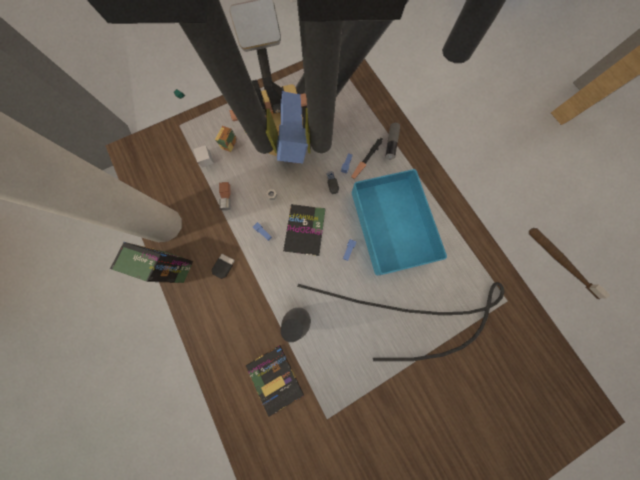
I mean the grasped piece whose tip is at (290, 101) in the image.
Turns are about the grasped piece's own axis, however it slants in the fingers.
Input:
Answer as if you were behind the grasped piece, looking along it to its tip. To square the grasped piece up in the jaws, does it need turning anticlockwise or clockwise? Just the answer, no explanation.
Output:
Anticlockwise

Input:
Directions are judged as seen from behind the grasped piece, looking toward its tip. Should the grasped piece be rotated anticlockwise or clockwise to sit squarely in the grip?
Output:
Anticlockwise
